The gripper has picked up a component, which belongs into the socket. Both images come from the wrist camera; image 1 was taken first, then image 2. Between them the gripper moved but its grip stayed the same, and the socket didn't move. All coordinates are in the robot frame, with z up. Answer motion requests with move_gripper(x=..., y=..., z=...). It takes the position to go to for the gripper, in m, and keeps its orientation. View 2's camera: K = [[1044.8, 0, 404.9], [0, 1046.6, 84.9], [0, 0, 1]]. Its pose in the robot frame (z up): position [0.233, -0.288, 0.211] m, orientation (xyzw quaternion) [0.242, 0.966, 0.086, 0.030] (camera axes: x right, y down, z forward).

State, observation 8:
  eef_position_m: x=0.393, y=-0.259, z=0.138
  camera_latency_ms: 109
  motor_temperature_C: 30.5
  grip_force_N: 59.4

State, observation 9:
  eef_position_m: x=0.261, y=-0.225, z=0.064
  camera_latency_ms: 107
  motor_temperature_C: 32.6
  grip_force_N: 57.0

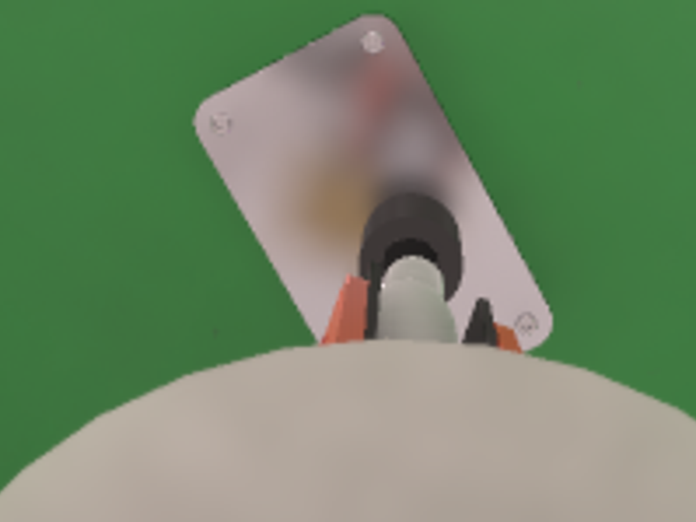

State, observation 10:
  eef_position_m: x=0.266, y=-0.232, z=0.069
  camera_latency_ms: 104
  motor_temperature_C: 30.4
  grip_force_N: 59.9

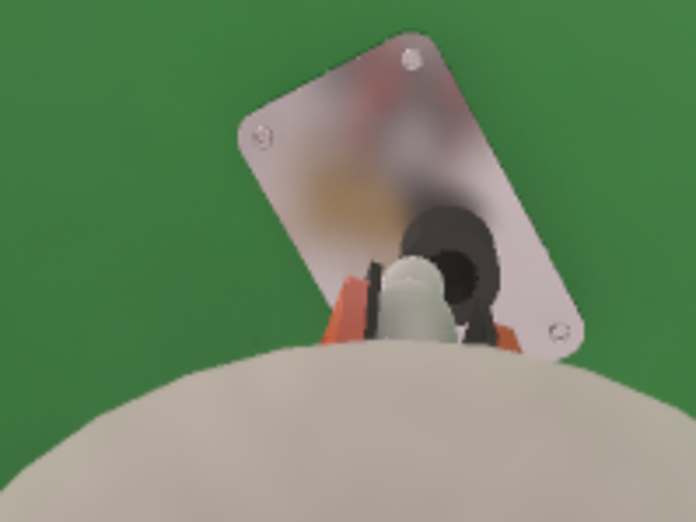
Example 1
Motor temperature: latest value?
30.4 C
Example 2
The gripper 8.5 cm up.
move_gripper(x=0.266, y=-0.232, z=0.154)
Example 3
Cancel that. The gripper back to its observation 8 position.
move_gripper(x=0.393, y=-0.259, z=0.138)
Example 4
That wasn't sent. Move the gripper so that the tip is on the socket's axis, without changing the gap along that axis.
move_gripper(x=0.262, y=-0.225, z=0.069)
